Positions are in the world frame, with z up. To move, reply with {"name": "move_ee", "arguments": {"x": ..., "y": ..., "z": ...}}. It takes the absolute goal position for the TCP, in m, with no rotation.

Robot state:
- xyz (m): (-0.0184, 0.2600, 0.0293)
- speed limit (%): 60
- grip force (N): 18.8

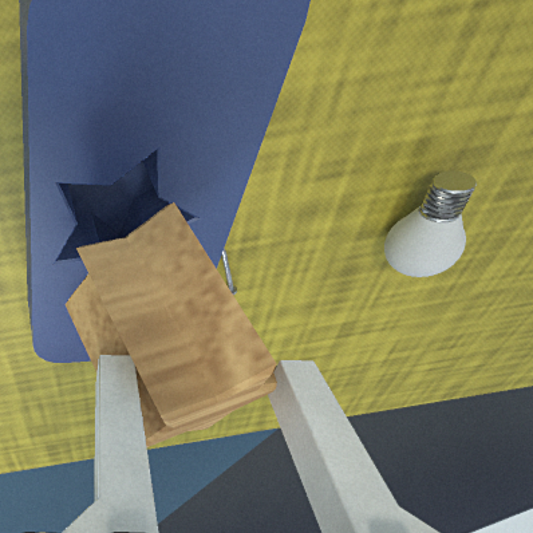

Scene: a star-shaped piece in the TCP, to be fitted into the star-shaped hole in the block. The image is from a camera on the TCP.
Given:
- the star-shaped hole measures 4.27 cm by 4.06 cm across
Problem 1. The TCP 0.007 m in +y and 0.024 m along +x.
{"name": "move_ee", "arguments": {"x": 0.0056, "y": 0.2670, "z": 0.0293}}
